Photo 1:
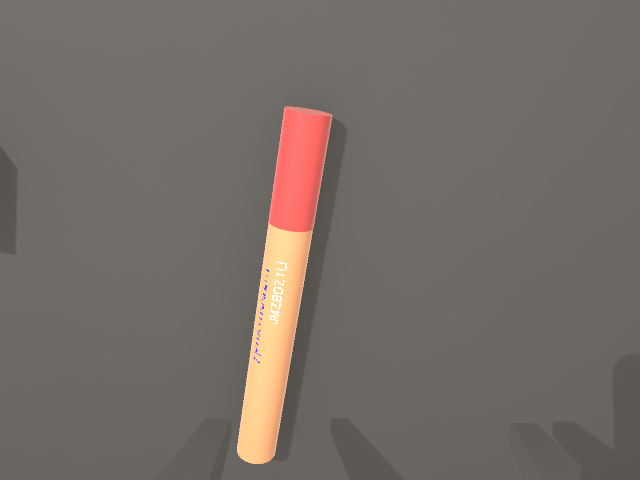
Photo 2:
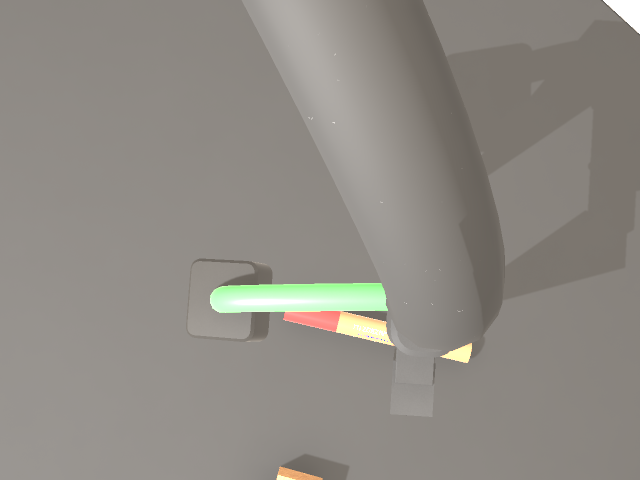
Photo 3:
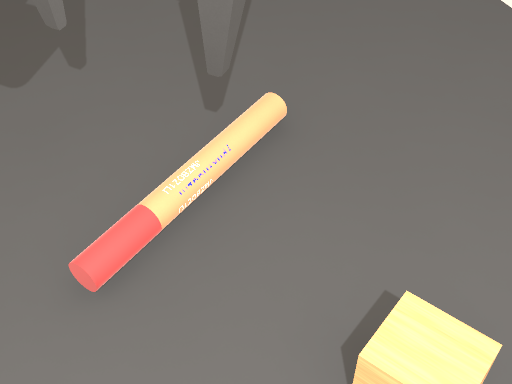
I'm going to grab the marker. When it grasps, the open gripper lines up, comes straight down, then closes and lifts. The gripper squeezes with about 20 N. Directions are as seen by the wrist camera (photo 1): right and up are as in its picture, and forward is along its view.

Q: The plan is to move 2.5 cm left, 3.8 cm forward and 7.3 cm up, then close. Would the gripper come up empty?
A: No.

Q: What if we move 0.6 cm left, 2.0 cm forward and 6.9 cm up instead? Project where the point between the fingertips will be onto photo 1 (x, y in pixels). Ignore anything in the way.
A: (343, 189)
